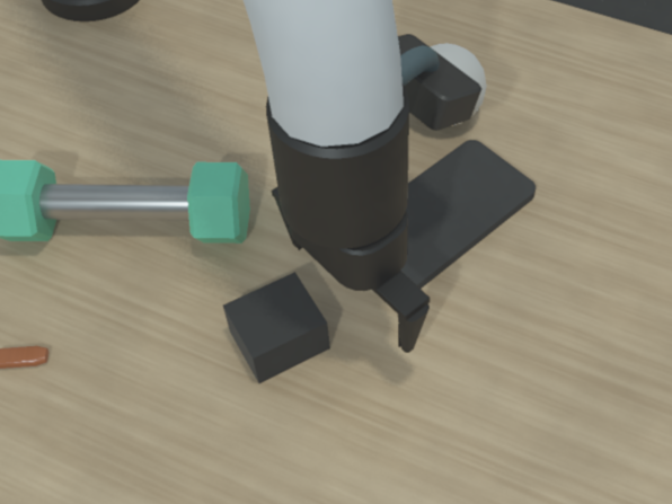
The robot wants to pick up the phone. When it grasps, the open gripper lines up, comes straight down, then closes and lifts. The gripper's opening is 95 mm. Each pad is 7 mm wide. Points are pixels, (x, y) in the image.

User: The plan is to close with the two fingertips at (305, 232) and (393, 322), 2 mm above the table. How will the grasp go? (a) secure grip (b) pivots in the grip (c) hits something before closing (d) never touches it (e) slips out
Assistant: d
